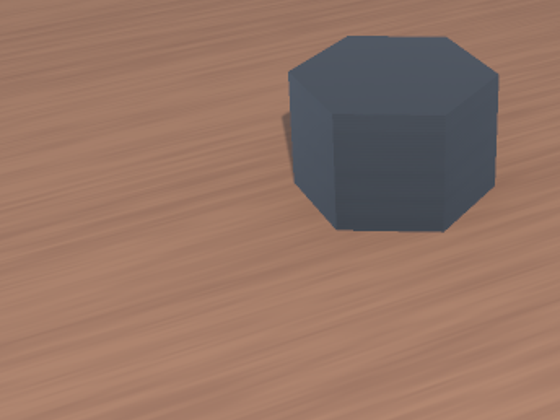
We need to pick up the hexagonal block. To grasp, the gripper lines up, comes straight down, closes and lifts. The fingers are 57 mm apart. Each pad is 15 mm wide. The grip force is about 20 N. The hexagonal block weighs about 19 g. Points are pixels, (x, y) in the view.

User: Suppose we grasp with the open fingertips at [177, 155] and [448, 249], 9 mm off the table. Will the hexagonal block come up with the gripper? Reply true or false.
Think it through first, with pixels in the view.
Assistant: Way in: clear.
The fingers overlap it by 14 mm from their tips.
They only catch its edge, so the first finger pushes it aside.
Answer: false
